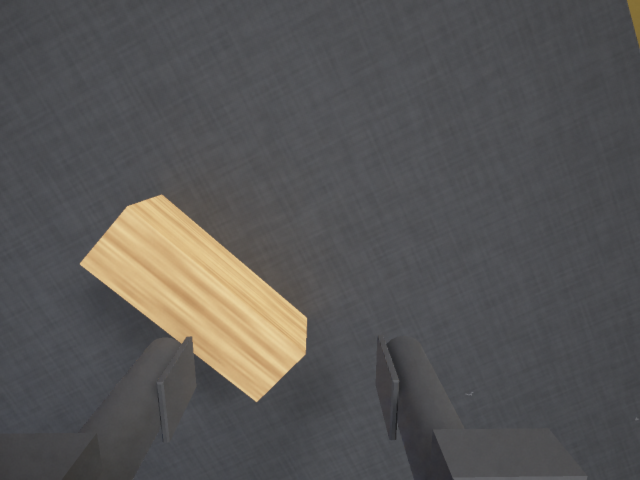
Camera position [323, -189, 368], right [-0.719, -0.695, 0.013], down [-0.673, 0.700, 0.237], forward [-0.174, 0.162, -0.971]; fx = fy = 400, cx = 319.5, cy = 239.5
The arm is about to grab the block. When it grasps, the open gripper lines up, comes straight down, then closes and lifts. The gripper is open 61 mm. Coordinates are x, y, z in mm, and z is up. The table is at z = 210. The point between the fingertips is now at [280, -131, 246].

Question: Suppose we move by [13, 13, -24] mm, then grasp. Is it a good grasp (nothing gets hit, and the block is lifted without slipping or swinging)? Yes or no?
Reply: Yes

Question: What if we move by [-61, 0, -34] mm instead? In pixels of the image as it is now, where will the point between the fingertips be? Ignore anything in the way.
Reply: [391, 405]

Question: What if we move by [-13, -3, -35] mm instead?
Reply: [318, 331]

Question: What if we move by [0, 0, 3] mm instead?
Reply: [285, 366]

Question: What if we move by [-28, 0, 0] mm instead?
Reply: [345, 411]
